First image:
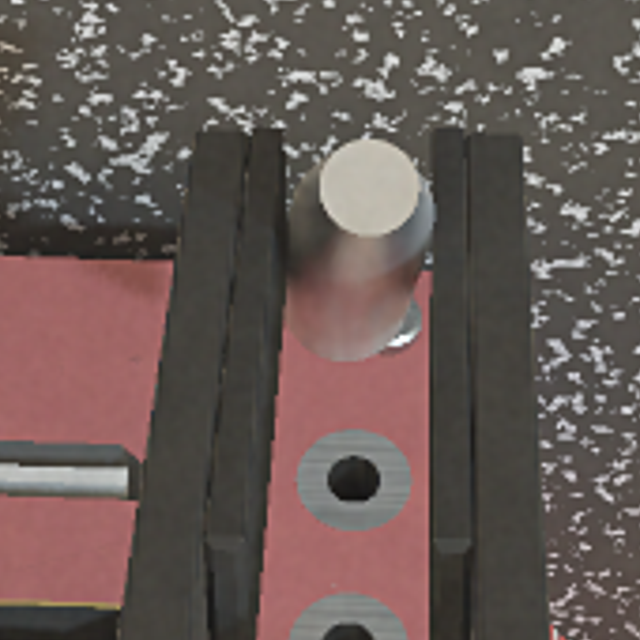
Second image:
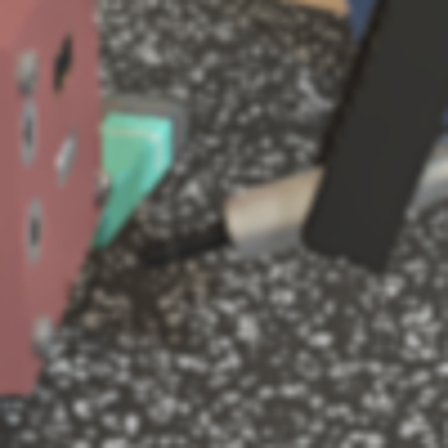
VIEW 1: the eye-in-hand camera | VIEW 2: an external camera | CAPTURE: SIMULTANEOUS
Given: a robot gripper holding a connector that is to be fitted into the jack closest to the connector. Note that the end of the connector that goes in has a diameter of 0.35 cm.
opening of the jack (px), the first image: (354, 479)
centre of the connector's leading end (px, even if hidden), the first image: (335, 338)
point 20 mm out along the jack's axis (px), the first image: (359, 338)
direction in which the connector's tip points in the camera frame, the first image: [-0.06, 0.30, 0.95]
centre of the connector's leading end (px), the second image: (142, 258)
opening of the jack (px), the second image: (34, 231)
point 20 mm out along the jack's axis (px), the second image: (187, 237)
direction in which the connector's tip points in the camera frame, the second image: [-0.92, 0.29, 0.28]
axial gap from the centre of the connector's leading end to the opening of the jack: 13.7 mm
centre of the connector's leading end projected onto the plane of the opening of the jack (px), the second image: (38, 253)
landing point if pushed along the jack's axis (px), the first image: (333, 433)

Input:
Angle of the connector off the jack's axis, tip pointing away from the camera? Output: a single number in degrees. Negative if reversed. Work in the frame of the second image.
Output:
12

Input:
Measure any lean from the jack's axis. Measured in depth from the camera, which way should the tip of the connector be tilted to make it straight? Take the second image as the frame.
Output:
Toward the camera

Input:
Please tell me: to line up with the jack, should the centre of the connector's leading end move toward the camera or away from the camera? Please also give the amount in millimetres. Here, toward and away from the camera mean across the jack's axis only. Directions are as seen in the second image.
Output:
toward, 3.4 mm

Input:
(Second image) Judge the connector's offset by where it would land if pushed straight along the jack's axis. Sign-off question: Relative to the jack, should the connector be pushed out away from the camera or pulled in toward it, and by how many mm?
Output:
In toward the camera, 3.4 mm

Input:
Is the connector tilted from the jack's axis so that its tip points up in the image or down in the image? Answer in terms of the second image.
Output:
down
